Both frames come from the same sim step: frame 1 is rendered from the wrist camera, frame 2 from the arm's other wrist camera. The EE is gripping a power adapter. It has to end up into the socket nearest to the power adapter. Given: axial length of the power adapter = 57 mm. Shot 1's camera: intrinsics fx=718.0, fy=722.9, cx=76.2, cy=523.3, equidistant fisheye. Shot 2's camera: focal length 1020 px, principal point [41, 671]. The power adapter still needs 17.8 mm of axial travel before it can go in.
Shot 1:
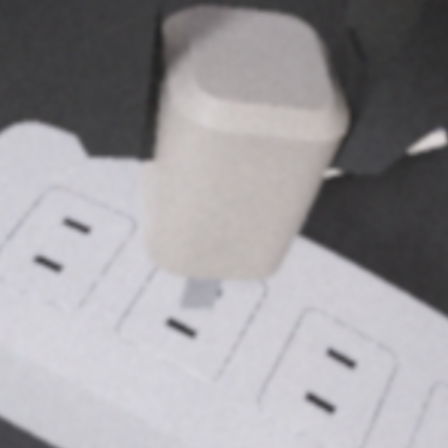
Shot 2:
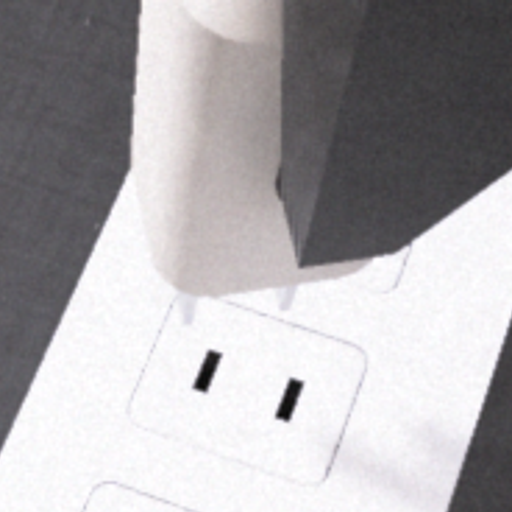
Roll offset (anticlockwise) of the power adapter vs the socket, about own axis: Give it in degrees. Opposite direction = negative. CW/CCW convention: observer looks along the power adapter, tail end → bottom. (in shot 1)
31

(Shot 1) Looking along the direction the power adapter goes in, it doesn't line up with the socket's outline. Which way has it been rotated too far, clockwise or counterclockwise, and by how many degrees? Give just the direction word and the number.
counterclockwise 31

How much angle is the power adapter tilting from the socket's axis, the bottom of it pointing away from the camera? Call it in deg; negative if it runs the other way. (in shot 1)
1

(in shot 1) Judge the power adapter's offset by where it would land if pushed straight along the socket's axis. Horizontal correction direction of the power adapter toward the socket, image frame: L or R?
R

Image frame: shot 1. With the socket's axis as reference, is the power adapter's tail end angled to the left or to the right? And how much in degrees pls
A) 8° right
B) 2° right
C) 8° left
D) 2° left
B

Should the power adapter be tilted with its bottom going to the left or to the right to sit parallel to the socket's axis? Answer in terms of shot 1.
Right

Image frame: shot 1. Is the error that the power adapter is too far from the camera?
No

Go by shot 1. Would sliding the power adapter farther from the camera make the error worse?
No
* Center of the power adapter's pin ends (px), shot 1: [193, 279]
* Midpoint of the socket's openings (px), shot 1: [194, 307]
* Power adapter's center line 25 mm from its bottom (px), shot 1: [217, 198]
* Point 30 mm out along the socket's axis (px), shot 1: [214, 221]
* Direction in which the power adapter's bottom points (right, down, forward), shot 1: [-0.02, 0.24, 0.97]
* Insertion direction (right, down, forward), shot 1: [0.02, 0.26, 0.96]
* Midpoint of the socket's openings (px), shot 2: [248, 385]
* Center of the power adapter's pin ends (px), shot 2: [230, 298]
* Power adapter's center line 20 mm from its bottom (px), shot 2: [256, 194]
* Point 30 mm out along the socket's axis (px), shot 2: [292, 249]
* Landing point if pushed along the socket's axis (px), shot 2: [211, 373]
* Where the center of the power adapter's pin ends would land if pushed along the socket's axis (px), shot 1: [183, 325]
